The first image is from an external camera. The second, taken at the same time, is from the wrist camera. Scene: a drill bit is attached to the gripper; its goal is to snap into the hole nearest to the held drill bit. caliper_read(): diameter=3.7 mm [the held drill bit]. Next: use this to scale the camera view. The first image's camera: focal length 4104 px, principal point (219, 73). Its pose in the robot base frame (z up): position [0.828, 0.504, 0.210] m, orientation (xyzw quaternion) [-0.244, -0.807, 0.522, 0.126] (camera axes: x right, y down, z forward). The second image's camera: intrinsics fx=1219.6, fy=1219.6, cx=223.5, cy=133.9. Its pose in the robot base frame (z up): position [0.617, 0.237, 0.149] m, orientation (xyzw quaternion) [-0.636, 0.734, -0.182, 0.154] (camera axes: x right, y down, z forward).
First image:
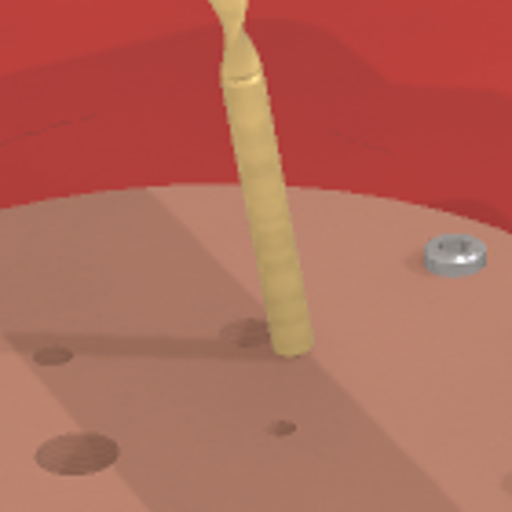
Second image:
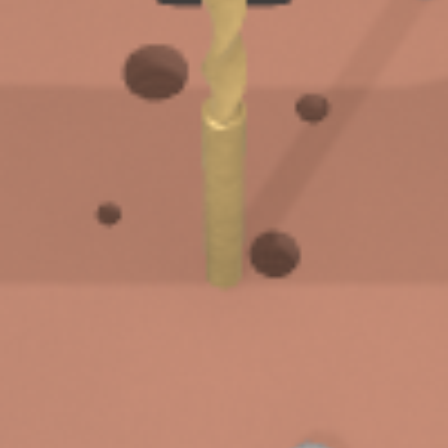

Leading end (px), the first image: (294, 348)
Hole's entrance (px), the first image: (247, 332)
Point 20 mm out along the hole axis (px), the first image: (236, 133)
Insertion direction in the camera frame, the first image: [0.05, 0.90, 0.42]
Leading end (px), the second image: (223, 273)
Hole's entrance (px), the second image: (274, 254)
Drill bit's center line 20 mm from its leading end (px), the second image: (223, 163)
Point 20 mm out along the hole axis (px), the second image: (284, 168)
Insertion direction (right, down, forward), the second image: [-0.01, 0.46, 0.89]
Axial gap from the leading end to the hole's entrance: 0.03 cm
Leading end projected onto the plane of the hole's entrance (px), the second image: (223, 275)
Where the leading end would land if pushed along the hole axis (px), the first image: (294, 351)

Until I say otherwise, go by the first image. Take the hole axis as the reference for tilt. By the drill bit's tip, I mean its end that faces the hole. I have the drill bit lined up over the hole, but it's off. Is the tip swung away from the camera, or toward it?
Away from the camera.

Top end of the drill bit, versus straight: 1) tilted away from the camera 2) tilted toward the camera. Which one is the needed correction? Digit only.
1

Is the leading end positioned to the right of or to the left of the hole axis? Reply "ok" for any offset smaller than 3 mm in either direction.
Right

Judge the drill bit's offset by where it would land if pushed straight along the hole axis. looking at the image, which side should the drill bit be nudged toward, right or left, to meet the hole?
left

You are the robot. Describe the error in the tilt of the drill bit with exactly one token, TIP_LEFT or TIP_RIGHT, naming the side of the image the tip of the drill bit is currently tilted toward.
TIP_RIGHT

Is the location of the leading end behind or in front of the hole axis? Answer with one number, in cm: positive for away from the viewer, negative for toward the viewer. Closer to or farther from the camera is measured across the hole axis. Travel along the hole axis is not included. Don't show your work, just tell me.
-0.39

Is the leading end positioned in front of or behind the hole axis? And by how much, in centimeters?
0.39 cm in front
